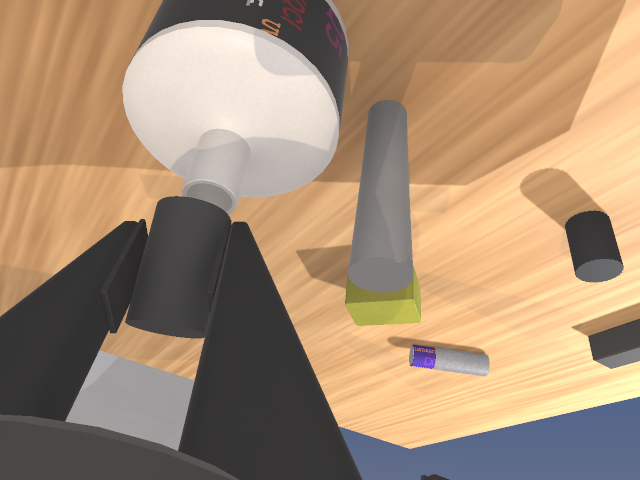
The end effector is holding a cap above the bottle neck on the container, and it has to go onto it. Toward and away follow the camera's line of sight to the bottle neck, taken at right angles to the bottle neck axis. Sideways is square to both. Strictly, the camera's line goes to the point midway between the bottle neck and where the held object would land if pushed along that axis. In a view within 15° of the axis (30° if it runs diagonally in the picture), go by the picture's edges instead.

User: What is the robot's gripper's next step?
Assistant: Swing the cap's tail end 3.7° to the left and 14.8° nearer to the camera, pivoting on its leading end. Shift the cap 2.7 mm to the right and 1.6 mm nearer to the camera. Then slide it straight on.
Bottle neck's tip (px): (209, 199)
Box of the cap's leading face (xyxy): [157, 195, 230, 226]
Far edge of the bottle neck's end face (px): (204, 214)
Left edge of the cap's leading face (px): (157, 203)
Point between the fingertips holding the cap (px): (188, 238)
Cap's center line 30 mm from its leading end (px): (167, 326)
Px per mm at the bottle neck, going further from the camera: 2.3
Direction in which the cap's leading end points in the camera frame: [0.13, -0.93, 0.35]
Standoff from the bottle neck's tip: 4.3 mm
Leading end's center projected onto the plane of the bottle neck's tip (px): (198, 199)
